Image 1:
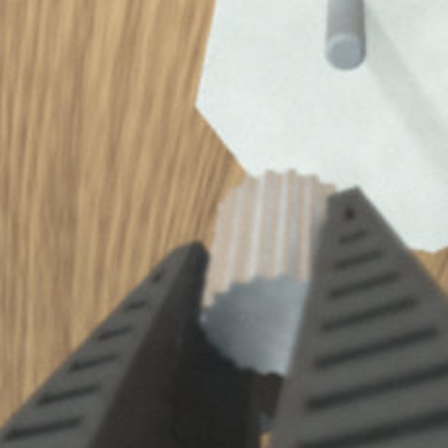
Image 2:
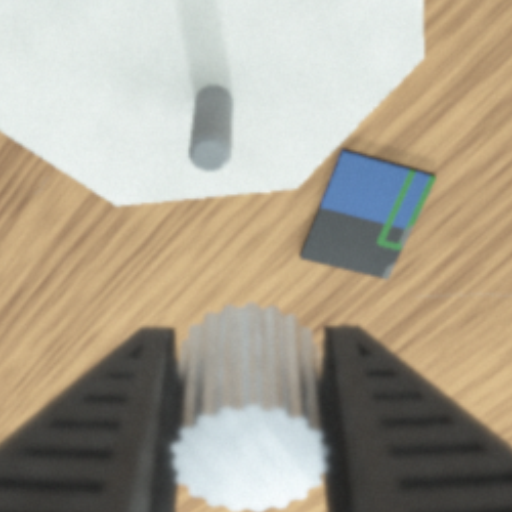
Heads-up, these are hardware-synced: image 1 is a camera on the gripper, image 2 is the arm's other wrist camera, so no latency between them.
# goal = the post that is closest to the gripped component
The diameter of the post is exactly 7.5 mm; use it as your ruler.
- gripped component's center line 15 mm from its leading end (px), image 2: (249,444)
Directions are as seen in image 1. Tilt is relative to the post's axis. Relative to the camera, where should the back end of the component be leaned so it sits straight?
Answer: Toward the camera
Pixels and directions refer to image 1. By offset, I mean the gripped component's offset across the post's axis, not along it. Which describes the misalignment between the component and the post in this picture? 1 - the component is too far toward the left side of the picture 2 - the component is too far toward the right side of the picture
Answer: 1
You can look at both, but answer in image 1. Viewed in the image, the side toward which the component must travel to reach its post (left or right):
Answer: Right
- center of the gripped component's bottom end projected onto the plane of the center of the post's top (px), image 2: (248,171)
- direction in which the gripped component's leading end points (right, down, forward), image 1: [0.00, -0.62, 0.78]
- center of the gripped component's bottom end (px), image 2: (249,358)
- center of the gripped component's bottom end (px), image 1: (286,222)
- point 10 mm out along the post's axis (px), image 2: (207,185)
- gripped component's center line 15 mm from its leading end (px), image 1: (280,309)
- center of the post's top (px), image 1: (345,54)
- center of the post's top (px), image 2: (209,155)
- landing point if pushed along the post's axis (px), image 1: (304,53)
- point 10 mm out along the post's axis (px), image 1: (345,82)
